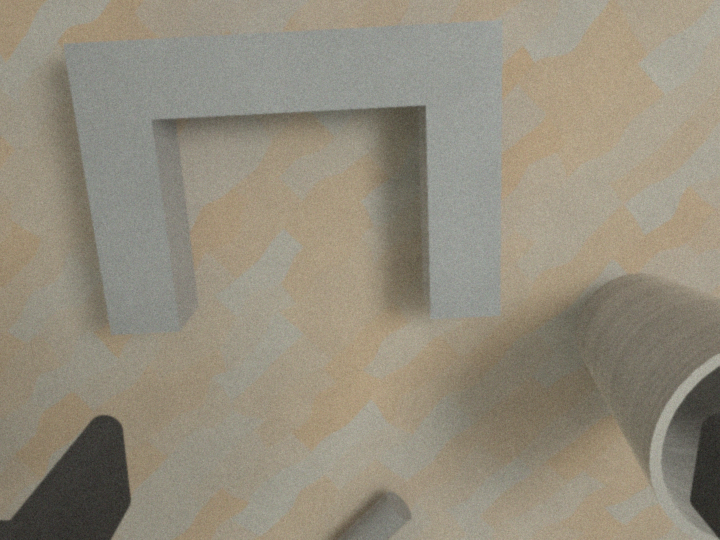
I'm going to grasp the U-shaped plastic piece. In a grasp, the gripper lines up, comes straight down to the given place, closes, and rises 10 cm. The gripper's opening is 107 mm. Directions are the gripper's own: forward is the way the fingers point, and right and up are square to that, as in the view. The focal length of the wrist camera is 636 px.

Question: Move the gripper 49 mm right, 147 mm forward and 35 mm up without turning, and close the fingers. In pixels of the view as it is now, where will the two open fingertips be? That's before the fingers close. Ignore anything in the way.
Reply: (371, 177) and (640, 177)

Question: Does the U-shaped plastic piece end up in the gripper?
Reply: Yes.
